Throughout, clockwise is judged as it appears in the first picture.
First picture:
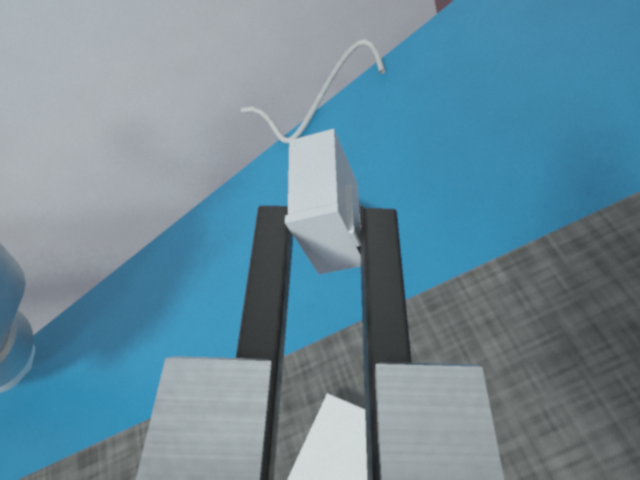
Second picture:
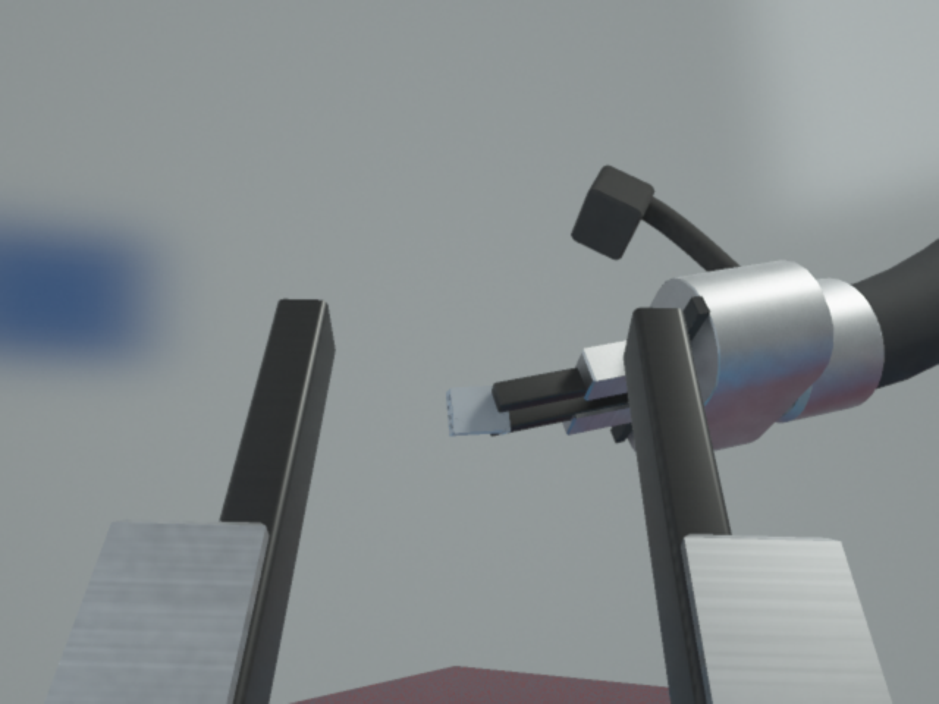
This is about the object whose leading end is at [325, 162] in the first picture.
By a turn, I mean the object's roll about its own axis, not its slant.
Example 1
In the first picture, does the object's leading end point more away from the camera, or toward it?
away
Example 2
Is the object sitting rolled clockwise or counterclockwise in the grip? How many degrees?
19.2 degrees counterclockwise
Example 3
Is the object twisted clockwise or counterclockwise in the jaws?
counterclockwise
